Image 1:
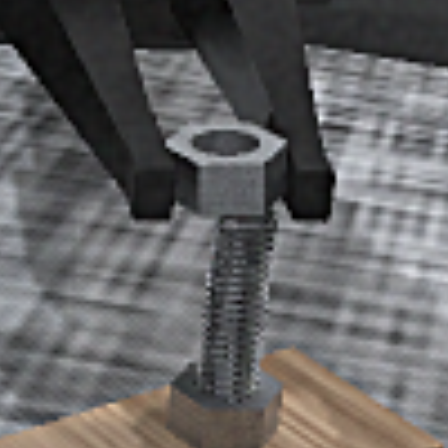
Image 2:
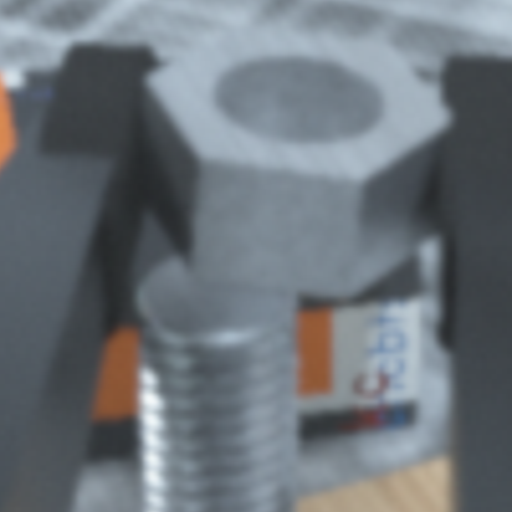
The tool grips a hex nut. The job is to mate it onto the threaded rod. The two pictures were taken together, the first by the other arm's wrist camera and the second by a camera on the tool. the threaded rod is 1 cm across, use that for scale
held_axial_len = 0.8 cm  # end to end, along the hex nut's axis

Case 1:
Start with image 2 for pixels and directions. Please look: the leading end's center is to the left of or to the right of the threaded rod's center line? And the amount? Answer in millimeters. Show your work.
Leading end at (287, 217), threaded rod at (216, 291)
Gap along the axis ≈ 3.9 mm
Pushed straight on, it lands at (287, 270)
Its miss has a component of 70.7 px right
Scale that way ≈ 16.34 px/mm
Offset = 70.7 / 16.34 = 4.3 mm
Final answer: Right, 4.3 mm

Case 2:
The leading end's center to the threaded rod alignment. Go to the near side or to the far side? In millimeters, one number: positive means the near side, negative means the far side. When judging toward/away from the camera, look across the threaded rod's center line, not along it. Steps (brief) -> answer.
Image 2: leading end at (287, 217), threaded rod at (216, 291)
Image 1: leading end at (225, 195), threaded rod at (245, 211)
Let g be the gap along the axis, d the offset away from image 2's camera, and s the offset to the right in image 2
s ≈ 4.3 mm
In image 2 it looks 4.4 mm out along the axis: 0.82 g + 0.57 d - 0.01 s = 4.4
In image 1 it looks 2.1 mm out along the axis: 0.92 g - 0.38 d - 0.13 s = 2.1
Solving: g = 3.8 mm, d = 2.3 mm
Final answer: 2.3

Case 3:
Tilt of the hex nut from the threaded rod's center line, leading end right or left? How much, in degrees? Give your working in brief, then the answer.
Leading end at (287, 217)
10 mm back along its center line: (301, 76)
If it were straight, that would be at (287, 76)
The difference has a component of 13.6 px right
At about 16.98 px/mm, that's 13.6 / 16.98 = 0.8 mm
Its tail end leans asin(0.8 / 10) = 5° that way, so its leading end points left
Final answer: Left, 5°

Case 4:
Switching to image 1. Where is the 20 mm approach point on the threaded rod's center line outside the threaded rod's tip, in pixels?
(259, 88)

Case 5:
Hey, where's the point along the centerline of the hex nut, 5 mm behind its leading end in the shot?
(225, 164)

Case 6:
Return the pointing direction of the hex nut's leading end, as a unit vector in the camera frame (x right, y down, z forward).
[-0.06, 0.89, 0.45]

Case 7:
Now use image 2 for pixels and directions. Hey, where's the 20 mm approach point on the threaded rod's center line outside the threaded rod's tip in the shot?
(212, 2)

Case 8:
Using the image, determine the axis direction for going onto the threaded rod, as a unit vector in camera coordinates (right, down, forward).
[-0.01, 0.93, 0.37]

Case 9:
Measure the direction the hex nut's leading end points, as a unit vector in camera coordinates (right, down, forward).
[-0.09, 0.93, 0.37]

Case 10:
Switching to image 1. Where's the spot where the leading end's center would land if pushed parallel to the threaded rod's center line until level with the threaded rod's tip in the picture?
(222, 218)

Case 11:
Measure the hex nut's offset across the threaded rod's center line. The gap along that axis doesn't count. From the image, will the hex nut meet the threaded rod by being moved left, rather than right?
No

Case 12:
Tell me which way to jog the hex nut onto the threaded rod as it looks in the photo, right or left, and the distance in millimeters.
Right, 3.4 millimeters
